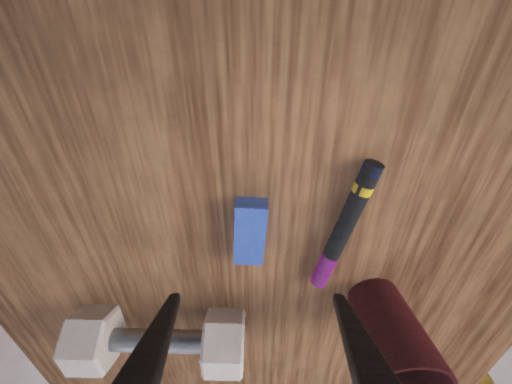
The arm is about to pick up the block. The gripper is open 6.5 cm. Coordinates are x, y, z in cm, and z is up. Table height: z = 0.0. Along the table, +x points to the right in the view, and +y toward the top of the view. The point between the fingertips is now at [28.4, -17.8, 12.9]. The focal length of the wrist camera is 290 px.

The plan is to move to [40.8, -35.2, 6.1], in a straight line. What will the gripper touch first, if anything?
The cup
